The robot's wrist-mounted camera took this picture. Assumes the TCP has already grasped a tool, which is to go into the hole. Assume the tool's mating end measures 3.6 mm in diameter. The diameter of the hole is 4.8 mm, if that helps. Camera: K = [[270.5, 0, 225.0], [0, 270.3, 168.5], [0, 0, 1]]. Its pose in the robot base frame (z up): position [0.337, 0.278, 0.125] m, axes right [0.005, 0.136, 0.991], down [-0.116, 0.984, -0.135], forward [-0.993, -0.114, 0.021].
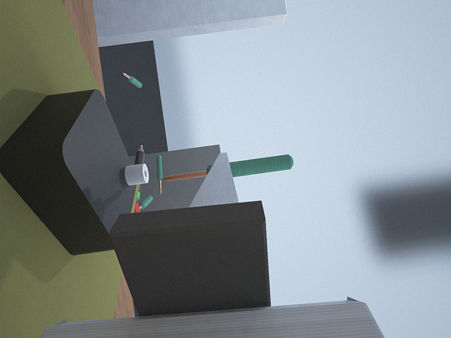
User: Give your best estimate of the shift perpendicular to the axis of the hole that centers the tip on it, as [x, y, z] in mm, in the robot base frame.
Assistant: [3.8, -4.7, 0.0]
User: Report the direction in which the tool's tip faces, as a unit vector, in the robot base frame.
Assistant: [0.00, 0.00, -1.00]
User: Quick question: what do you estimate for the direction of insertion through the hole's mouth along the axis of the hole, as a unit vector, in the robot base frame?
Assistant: [0.00, 0.00, -1.00]
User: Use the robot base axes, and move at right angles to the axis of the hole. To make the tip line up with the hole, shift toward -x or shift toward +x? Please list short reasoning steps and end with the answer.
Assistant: Move toward the bottom of the picture ≈ -5.2 mm, along [-0.12, 0.99, 0.00]
Move further from the camera ≈ -3.2 mm, along [-0.99, -0.12, 0.00]
x: -5.2 × -0.12 + -3.2 × -0.99 = 3.8 mm
Answer: +x
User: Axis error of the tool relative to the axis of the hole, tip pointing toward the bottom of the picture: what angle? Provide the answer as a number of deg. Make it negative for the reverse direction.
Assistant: 0
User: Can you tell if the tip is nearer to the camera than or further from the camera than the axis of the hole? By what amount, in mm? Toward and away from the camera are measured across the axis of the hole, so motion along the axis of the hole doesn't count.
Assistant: Unclear from this view: probably between 0.0 mm and 10.0 mm further. I'd look again from closer, or from another side.
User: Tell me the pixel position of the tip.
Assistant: (160, 179)
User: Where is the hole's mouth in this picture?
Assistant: (145, 173)
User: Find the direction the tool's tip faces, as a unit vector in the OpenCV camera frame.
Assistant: [-0.99, 0.14, -0.02]
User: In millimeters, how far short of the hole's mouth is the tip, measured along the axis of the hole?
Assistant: 7.6 mm
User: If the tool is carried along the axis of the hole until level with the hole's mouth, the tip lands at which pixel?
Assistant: (148, 181)
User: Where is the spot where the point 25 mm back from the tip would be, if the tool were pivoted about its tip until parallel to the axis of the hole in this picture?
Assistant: (199, 174)
